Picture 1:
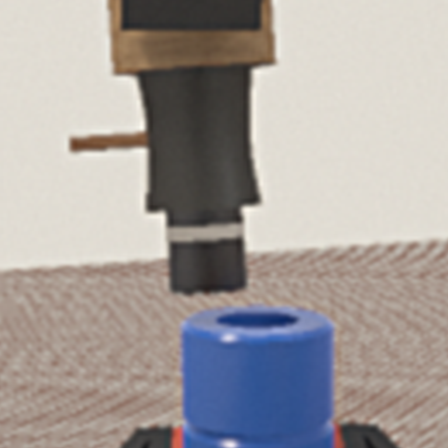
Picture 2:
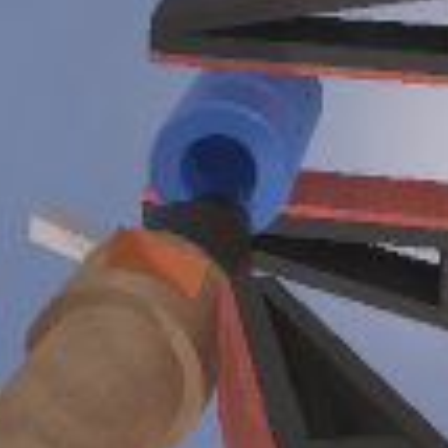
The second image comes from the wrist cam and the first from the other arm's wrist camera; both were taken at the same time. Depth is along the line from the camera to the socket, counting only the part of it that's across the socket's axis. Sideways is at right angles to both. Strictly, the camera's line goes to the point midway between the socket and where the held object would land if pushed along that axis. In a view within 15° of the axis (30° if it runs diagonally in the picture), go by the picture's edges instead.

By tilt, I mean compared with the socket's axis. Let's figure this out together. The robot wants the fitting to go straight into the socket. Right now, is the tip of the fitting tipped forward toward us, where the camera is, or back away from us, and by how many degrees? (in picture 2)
Forward toward us, 5.2 degrees.
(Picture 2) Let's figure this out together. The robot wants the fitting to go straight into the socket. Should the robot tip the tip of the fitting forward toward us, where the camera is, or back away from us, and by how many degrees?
Back away from us, 5.2 degrees.
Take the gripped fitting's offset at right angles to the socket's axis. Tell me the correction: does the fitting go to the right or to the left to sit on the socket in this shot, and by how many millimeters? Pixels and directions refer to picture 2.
To the left, 1.7 millimeters
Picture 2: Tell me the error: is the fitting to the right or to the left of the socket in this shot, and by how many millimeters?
To the right, 1.7 millimeters
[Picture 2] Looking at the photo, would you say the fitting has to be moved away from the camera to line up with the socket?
No
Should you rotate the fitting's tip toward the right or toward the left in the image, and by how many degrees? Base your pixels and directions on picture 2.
Toward the left, 3.7°
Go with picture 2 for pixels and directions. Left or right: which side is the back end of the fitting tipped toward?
Left
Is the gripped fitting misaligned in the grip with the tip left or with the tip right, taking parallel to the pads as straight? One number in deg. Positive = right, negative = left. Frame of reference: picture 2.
19.8
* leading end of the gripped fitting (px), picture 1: (209, 291)
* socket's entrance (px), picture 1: (257, 319)
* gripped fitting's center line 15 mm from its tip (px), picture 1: (195, 86)
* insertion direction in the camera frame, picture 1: [0.01, 0.99, 0.11]
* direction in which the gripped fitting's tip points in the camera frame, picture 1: [0.07, 1.00, 0.01]
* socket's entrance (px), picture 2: (218, 172)
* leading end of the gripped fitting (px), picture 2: (216, 225)
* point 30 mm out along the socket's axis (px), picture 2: (140, 317)
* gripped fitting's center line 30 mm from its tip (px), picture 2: (90, 405)
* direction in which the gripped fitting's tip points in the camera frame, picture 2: [0.37, -0.23, 0.90]
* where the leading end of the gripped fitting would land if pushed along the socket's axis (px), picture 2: (221, 216)
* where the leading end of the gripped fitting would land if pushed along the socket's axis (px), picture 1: (209, 321)
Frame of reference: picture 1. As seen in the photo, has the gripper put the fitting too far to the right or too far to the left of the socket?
It has put it too far to the left.
